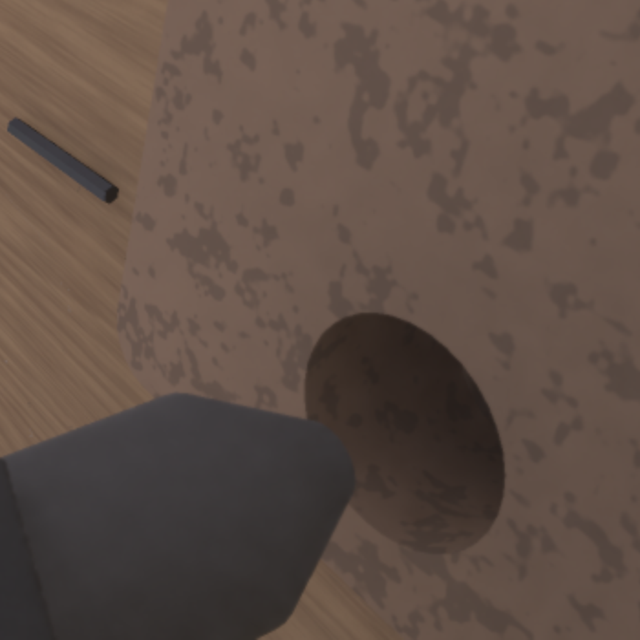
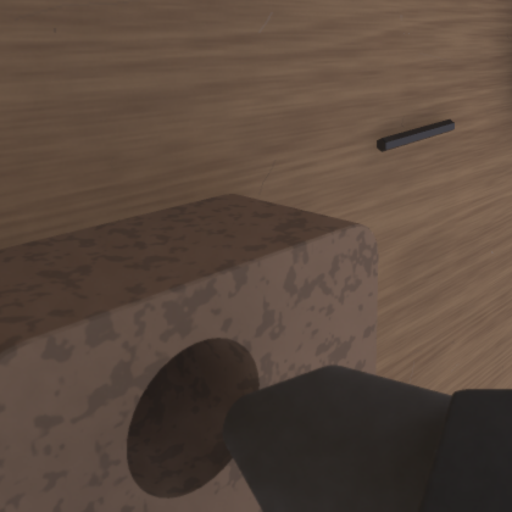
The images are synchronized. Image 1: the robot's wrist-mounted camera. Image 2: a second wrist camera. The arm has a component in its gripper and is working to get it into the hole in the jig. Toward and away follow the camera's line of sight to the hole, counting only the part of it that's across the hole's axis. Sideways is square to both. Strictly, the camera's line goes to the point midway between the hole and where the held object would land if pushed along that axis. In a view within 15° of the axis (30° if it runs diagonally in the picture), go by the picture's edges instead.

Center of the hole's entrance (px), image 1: (395, 432)
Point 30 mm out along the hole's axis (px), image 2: (323, 470)

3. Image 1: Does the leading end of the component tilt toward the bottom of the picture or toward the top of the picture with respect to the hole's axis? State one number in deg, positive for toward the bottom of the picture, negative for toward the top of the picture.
-1

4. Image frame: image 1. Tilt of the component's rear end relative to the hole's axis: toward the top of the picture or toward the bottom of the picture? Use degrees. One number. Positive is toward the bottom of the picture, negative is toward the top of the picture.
1
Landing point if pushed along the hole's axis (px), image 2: (204, 405)
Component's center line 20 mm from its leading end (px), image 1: (190, 520)
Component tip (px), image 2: (244, 421)
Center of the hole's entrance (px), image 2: (199, 416)

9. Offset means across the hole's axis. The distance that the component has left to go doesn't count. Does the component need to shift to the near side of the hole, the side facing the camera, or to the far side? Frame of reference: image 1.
near
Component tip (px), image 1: (323, 462)
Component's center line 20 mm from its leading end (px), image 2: (331, 450)

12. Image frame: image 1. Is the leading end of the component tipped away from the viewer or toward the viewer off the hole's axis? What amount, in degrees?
3° toward

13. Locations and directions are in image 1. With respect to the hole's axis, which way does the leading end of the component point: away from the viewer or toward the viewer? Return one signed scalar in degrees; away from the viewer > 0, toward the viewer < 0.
-3
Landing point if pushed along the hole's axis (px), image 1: (383, 437)
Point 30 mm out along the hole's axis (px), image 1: (206, 509)
